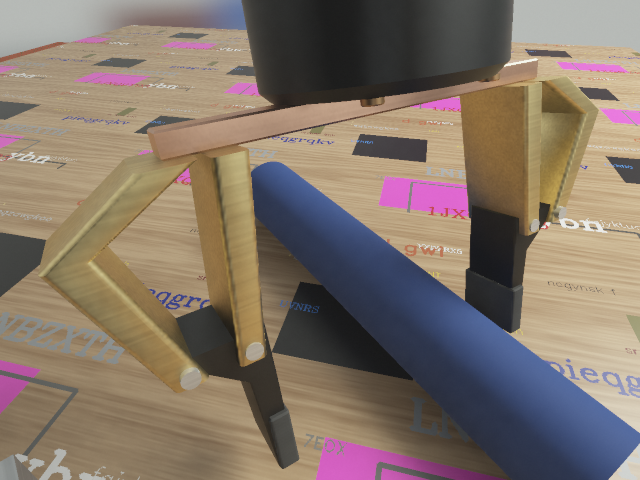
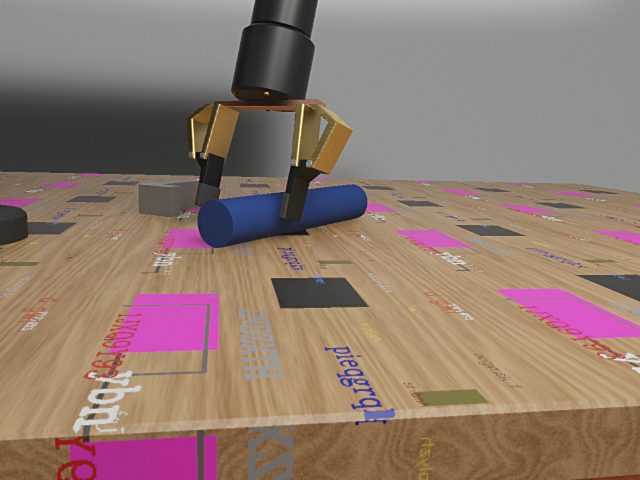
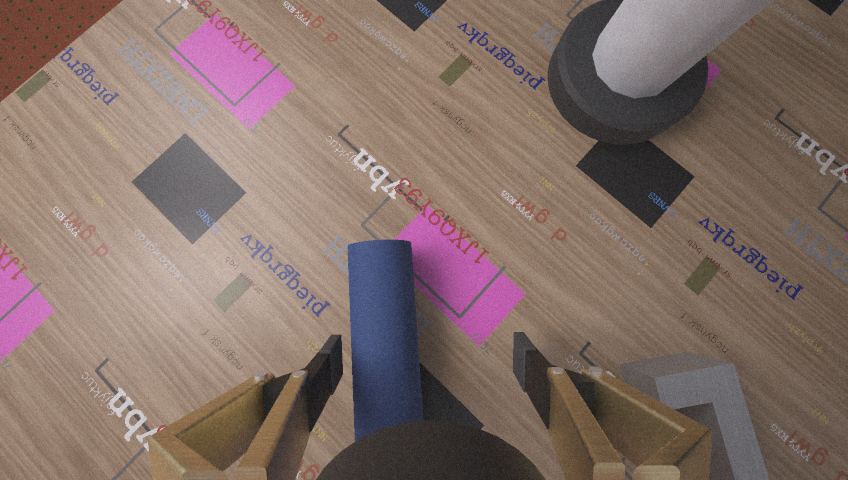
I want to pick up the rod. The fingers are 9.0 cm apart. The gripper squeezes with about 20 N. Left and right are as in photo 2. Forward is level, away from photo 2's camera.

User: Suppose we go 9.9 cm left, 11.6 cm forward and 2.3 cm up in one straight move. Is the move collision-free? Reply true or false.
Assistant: false
